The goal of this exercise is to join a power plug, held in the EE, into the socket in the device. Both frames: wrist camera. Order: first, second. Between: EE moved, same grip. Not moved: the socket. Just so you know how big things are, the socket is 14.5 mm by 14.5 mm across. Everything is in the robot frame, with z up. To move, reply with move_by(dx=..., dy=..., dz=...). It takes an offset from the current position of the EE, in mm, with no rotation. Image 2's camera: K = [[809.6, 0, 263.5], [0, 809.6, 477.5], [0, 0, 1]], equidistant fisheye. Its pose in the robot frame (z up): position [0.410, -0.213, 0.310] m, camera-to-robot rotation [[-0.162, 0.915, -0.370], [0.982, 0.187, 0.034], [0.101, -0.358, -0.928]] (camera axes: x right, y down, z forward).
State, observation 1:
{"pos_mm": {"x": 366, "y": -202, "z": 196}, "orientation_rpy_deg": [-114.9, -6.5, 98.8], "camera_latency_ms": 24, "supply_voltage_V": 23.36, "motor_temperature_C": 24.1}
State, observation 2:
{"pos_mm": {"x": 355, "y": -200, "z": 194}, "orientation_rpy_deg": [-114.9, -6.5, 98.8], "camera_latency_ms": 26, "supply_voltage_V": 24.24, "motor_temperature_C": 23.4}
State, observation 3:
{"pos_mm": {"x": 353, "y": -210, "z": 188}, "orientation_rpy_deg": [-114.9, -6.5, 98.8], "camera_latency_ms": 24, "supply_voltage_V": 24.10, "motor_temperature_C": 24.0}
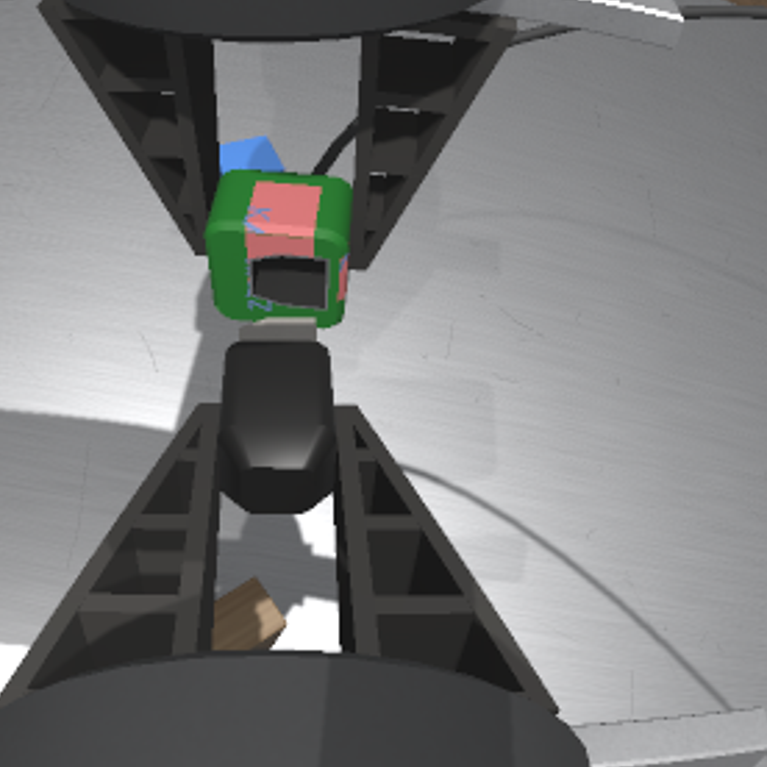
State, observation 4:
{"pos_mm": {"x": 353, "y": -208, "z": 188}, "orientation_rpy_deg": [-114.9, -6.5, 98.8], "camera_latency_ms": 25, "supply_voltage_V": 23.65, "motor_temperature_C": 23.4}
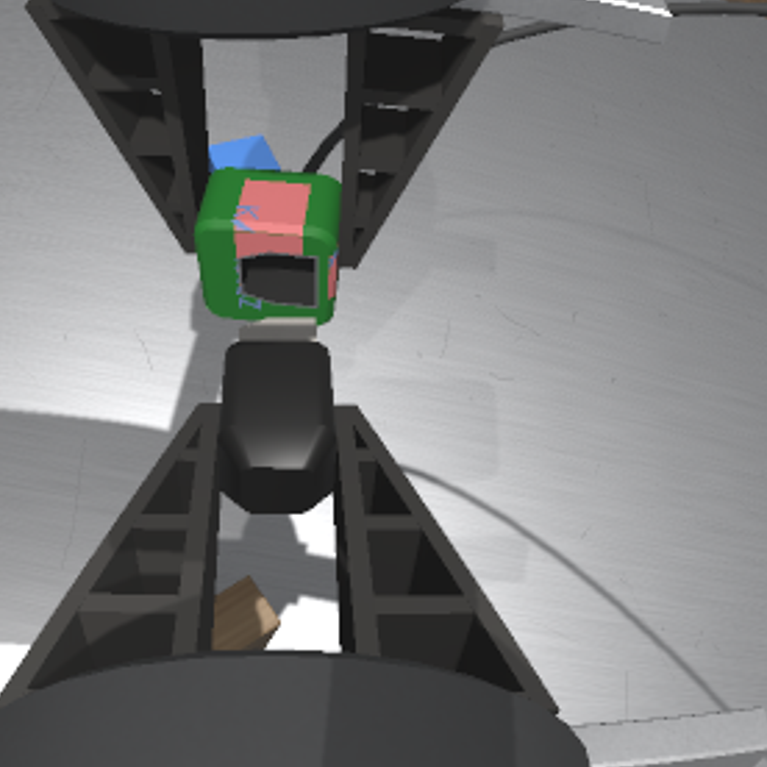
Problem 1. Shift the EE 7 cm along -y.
move_by(dx=0, dy=-70, dz=0)
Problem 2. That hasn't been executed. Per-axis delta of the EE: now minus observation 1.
{"x": -13, "y": -6, "z": -8}
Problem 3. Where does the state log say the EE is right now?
{"x": 353, "y": -208, "z": 188}
